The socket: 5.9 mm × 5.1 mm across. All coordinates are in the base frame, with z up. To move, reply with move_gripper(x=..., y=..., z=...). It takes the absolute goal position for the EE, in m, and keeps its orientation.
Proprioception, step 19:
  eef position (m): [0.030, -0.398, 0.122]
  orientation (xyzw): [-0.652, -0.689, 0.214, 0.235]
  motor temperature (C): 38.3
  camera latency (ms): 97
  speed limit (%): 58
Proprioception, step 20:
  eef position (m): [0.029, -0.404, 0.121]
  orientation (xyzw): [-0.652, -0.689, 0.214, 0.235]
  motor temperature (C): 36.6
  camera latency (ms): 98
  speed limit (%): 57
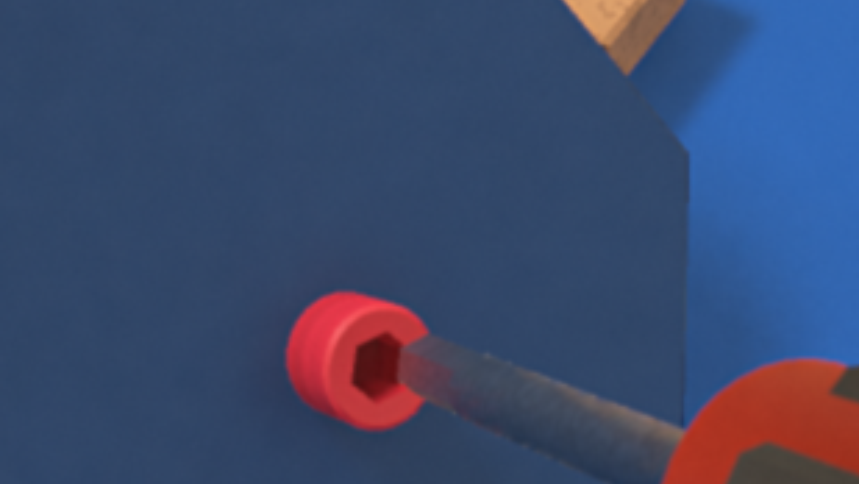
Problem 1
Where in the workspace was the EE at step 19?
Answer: [0.030, -0.398, 0.122]
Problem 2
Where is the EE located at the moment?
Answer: [0.029, -0.404, 0.121]
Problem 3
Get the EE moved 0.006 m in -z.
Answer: move_gripper(x=0.029, y=-0.404, z=0.115)
